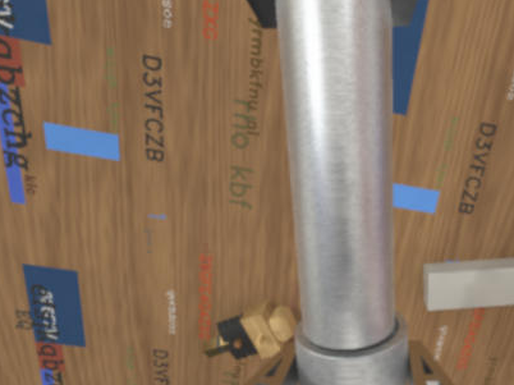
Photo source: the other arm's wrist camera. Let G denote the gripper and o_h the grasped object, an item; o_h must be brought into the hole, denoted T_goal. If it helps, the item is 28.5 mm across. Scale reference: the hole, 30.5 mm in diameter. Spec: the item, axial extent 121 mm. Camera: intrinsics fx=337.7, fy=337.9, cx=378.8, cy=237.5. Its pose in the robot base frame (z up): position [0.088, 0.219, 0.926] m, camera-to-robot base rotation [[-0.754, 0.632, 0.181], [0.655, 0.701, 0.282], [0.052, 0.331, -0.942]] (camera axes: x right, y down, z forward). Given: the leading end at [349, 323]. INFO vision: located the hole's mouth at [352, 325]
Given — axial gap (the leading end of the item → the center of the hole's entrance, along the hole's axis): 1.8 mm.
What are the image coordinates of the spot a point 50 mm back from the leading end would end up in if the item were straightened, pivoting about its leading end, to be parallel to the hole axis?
[341, 161]

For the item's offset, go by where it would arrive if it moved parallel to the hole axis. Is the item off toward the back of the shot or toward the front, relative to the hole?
Toward the front

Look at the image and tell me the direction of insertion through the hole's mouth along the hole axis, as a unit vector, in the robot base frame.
[0.64, 0.76, 0.08]

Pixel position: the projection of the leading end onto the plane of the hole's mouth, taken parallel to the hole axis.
[349, 328]

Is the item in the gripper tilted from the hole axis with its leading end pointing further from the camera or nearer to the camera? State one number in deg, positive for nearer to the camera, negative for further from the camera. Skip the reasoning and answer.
0.1

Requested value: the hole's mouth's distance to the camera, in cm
11.3 cm

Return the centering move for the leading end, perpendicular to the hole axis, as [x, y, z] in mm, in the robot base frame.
[-0.5, 0.6, -2.2]

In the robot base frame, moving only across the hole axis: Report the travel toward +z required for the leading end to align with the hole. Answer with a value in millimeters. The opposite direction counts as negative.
-2.2

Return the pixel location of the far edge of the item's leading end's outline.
[348, 304]

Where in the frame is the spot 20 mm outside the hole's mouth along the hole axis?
[349, 266]

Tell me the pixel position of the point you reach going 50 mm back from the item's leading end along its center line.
[341, 161]

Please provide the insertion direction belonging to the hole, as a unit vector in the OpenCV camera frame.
[0.02, 0.97, 0.25]

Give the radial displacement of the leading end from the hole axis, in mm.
2.4 mm
